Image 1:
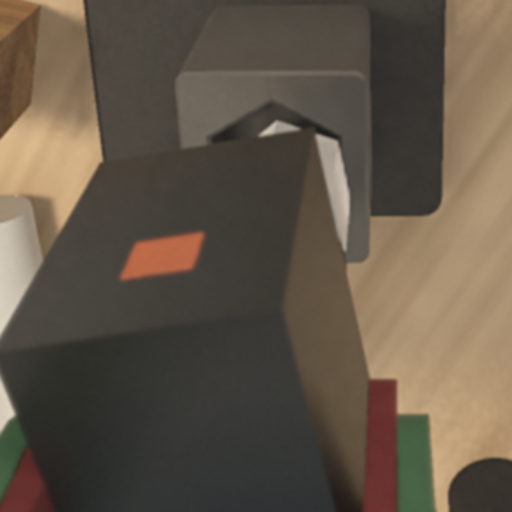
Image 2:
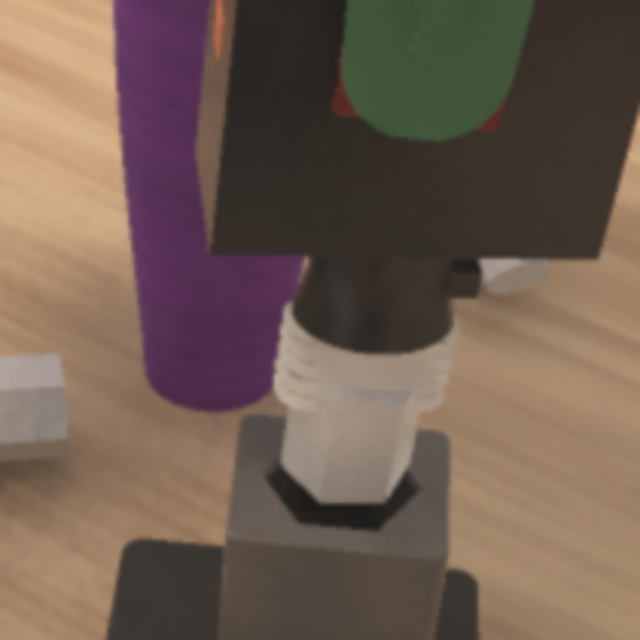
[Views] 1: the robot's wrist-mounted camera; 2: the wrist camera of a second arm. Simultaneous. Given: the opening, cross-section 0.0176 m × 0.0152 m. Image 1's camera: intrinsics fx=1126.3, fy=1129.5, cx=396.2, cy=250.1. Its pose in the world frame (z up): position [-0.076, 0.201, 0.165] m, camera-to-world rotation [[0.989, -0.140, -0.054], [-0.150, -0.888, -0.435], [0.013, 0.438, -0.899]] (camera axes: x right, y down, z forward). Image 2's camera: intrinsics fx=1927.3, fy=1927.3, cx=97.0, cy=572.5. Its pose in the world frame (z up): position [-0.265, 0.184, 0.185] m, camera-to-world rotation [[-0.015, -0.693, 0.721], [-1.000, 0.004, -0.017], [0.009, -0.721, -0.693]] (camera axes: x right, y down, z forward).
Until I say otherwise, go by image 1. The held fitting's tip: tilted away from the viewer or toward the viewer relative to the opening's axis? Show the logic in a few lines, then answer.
If it were straight, the held fitting would be seen about 23° from end-on
It's seen about 25° from end-on
Its rear end leans 25 - 23 = 2° away from the viewer, so its tip points toward the viewer
Answer: toward

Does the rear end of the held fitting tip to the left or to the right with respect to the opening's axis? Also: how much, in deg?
0°

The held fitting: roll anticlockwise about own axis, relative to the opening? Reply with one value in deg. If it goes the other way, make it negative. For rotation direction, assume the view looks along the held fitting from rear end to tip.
+10

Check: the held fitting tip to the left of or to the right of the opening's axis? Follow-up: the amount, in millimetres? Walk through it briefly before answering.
Tip at (291, 176), opening at (275, 172)
Gap along the axis ≈ 0.6 mm
Pushed straight in, it lands at (291, 174)
Its miss has a component of 16.1 px to the right
Scale that way ≈ 8.25 px/mm
Offset = 16.1 / 8.25 = 2.0 mm
Answer: right, 2.0 mm
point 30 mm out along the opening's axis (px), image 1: (250, 288)
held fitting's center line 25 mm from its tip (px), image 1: (271, 277)
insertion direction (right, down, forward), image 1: [-0.01, -0.44, 0.90]
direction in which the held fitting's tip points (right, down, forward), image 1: [0.00, -0.47, 0.88]
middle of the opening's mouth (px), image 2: (341, 481)
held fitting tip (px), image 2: (344, 466)
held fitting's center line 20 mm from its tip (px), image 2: (369, 330)
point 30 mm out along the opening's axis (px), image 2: (368, 267)
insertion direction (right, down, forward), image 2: [-0.01, 0.72, 0.69]
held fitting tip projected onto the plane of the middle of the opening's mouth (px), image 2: (344, 470)
